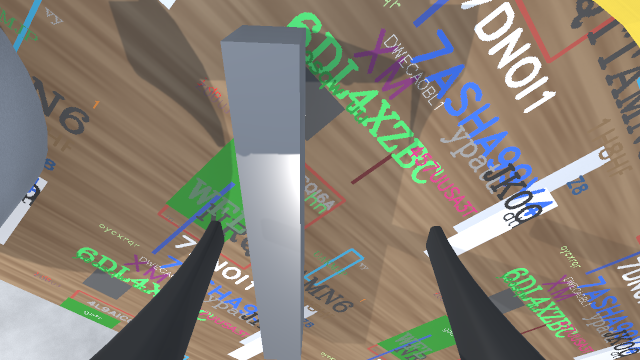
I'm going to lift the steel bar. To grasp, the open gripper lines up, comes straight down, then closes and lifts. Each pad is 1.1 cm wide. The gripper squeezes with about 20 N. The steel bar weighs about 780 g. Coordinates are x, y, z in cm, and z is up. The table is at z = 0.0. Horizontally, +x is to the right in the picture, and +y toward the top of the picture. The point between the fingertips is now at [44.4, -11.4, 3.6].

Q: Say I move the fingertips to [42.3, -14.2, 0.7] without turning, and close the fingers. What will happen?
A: It's held firmly, and lifts cleanly.

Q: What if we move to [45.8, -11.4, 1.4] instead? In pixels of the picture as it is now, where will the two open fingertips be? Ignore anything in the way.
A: [270, 195] and [448, 199]

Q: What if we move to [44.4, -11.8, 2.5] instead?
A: [230, 221] and [417, 225]
